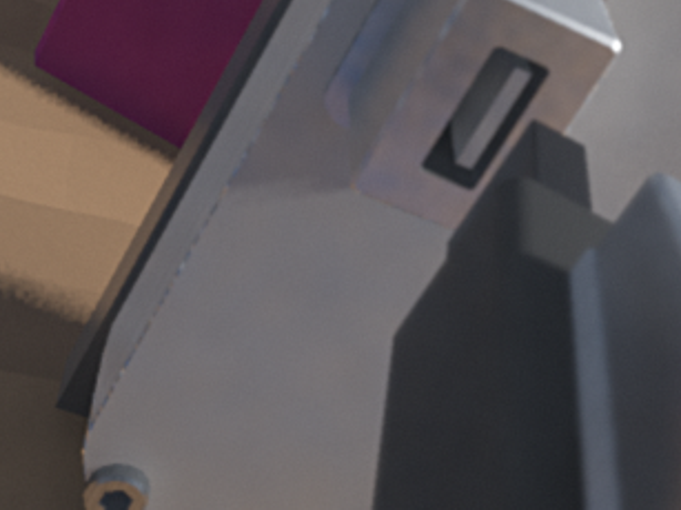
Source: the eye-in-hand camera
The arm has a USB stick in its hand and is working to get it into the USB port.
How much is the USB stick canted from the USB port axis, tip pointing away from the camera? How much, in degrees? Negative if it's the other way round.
5.4
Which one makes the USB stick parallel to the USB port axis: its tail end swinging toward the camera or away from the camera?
away
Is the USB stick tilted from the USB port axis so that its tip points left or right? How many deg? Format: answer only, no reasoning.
right, 5.6°
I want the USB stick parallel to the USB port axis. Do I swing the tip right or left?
left
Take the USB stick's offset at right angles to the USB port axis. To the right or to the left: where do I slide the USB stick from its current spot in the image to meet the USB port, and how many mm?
To the left, 1.2 mm
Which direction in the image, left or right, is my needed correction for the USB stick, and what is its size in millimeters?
Left, 1.2 mm
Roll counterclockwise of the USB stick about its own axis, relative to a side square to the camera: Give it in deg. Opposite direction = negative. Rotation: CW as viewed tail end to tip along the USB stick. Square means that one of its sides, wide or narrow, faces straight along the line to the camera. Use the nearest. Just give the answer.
-31.8
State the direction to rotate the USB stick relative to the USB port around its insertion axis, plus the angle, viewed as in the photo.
counterclockwise, 1.7°
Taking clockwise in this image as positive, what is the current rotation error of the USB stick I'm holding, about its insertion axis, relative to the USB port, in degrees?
+1.7°
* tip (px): [515, 194]
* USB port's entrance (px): [484, 120]
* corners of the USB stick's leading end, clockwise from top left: [532, 115], [587, 145], [498, 270], [445, 243]
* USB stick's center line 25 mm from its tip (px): [517, 431]
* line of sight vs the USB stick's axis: 30.5°
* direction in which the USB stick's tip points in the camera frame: [0.00, -0.37, 0.93]
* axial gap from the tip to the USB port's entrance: 10.4 mm
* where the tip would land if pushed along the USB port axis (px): [499, 117]
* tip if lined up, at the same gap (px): [498, 197]
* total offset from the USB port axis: 1.2 mm
